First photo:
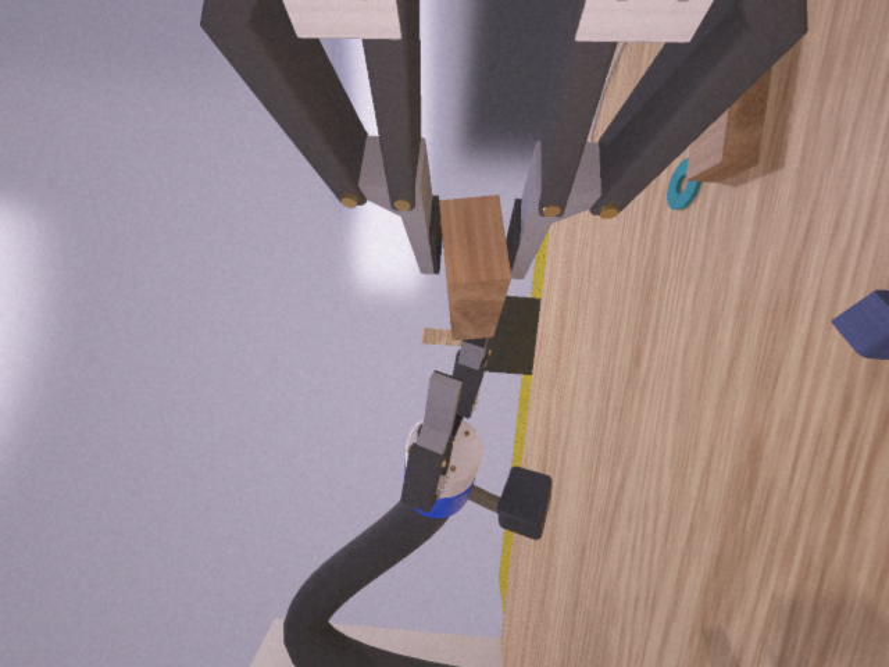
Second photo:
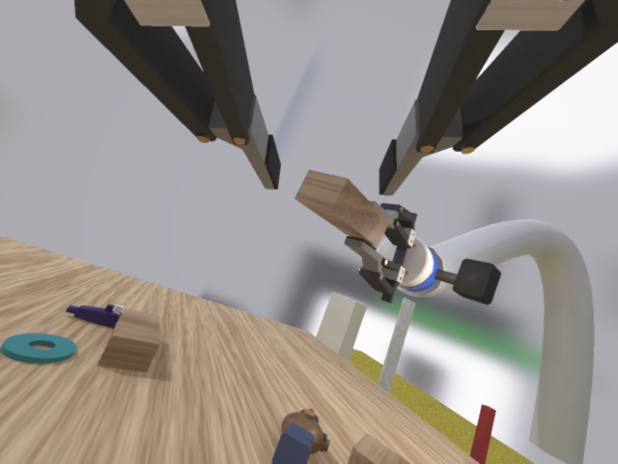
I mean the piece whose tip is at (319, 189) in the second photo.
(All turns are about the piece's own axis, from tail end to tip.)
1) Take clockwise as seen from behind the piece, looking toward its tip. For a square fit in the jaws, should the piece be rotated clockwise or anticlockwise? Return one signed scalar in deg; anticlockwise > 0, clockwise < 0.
-9

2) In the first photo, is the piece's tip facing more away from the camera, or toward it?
away

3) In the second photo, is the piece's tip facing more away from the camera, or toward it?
toward
